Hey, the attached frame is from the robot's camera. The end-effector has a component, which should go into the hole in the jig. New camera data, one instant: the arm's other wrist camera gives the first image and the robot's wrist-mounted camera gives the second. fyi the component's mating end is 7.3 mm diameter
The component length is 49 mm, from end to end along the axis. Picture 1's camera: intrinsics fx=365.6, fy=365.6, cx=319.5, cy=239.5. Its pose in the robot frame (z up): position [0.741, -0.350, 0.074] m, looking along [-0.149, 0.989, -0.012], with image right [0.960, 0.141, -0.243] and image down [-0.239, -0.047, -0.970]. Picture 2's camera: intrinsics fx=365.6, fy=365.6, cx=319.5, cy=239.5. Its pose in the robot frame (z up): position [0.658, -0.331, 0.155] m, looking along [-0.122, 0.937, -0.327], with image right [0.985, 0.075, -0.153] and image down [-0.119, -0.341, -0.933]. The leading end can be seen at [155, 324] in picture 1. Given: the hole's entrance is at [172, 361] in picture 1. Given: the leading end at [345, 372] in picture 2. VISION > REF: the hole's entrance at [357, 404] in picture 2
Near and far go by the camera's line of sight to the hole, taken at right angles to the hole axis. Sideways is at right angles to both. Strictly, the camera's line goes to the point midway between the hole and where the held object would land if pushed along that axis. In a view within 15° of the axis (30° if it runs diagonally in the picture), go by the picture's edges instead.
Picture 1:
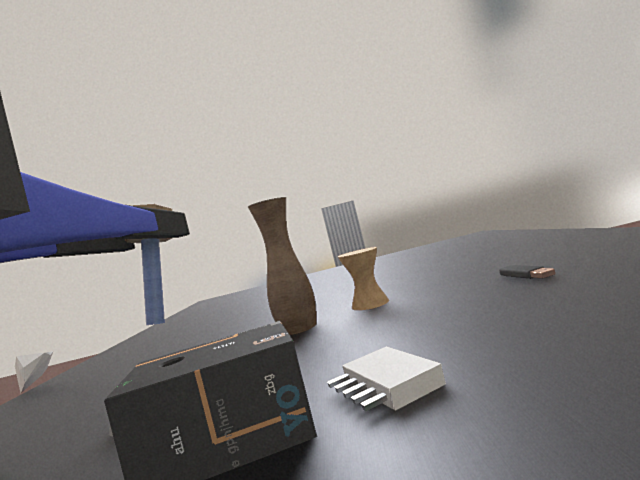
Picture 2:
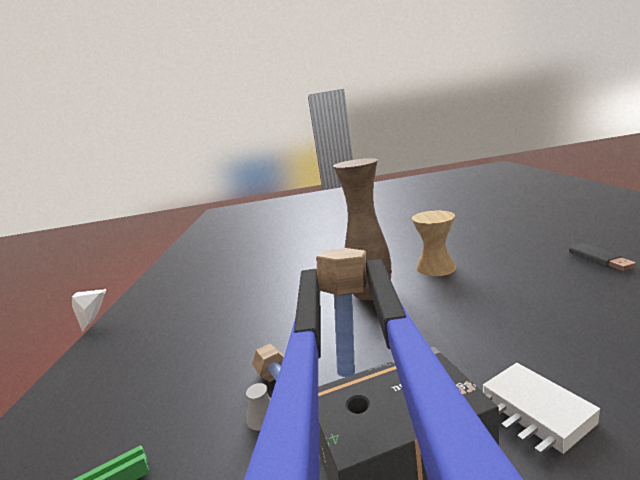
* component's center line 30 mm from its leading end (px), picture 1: [150, 253]
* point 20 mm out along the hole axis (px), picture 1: [160, 315]
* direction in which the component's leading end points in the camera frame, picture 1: [0.13, 0.98, -0.14]
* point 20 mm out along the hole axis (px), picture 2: [351, 365]
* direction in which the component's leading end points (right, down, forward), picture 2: [0.05, 0.98, 0.18]
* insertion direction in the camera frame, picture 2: [0.15, 0.93, 0.33]
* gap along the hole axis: 17.0 mm
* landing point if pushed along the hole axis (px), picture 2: [351, 405]
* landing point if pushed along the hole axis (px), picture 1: [165, 363]

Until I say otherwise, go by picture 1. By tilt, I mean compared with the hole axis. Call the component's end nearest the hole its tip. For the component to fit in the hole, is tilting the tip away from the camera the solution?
Yes

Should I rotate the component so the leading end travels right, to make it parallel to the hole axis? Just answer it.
yes

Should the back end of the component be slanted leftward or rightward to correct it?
It should be slanted leftward.

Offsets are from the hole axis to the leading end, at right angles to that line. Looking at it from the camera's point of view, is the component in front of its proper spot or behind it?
behind
